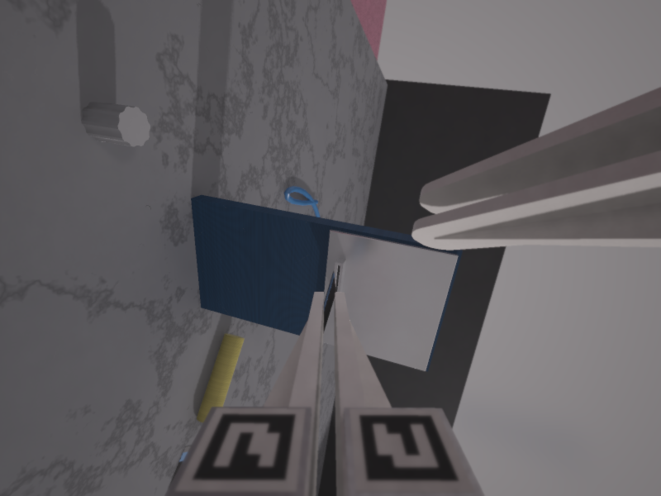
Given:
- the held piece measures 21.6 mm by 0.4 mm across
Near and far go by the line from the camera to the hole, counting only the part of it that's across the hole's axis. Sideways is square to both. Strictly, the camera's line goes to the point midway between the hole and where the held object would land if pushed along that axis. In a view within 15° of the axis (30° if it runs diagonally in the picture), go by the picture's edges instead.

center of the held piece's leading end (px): (328, 289)
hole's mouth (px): (336, 283)
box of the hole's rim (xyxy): [334, 265, 339, 300]
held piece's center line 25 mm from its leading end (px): (328, 312)
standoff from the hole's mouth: 18.5 mm
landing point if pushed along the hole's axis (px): (338, 273)
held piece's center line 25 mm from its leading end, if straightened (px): (310, 317)
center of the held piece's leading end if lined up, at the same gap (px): (326, 300)

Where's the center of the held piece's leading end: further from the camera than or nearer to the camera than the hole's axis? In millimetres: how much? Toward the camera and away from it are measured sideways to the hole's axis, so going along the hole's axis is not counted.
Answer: nearer, 5.9 mm

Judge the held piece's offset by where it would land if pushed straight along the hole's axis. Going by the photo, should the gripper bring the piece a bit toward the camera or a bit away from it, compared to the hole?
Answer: A bit away from the camera, 5.9 mm.

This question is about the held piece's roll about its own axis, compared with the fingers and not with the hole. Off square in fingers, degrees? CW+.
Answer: +15°

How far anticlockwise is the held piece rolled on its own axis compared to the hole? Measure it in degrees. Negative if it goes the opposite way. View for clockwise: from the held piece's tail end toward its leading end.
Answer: -9

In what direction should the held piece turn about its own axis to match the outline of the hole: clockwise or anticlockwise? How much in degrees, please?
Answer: anticlockwise, 9°

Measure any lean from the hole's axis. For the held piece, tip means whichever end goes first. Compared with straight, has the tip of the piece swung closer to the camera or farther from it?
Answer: farther

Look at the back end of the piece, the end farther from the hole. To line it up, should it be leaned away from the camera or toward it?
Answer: Away
